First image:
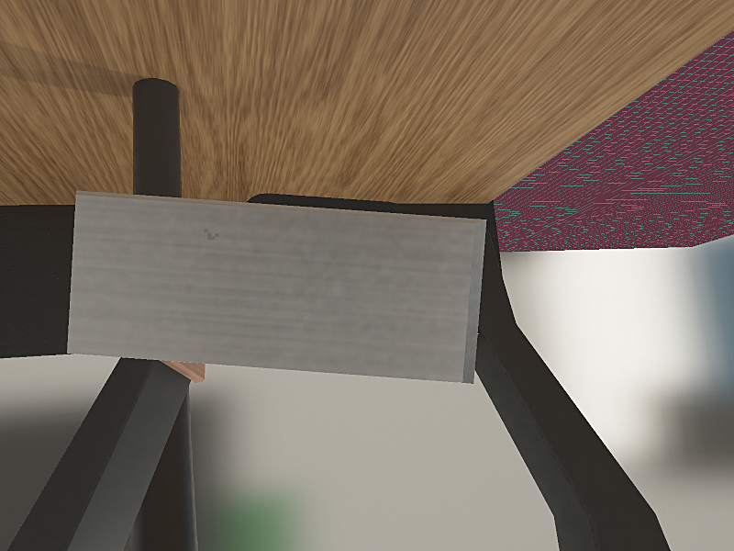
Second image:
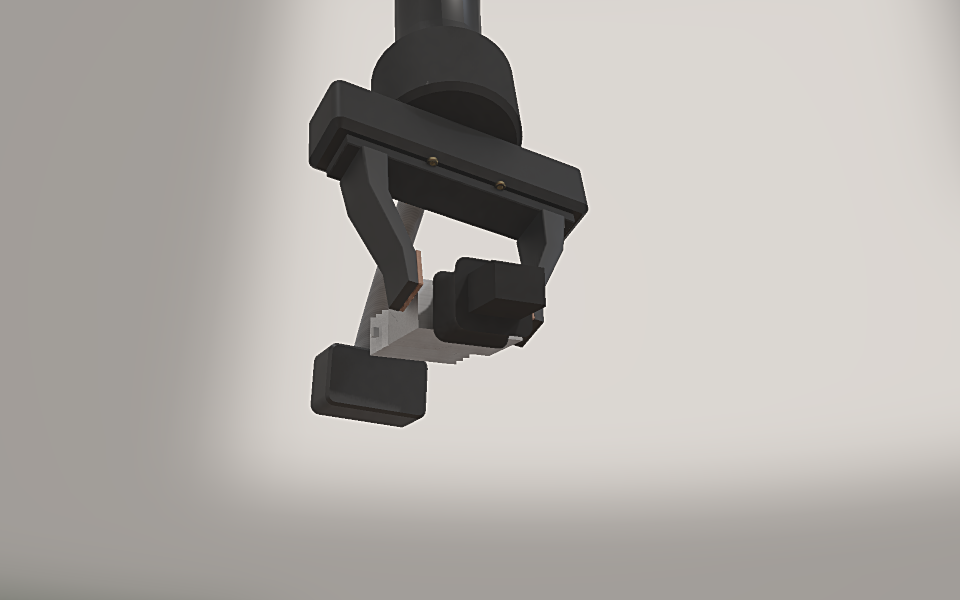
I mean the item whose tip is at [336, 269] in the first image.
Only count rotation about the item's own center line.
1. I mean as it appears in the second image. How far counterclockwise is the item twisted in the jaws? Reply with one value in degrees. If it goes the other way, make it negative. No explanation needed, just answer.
9
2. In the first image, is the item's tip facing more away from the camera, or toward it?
away
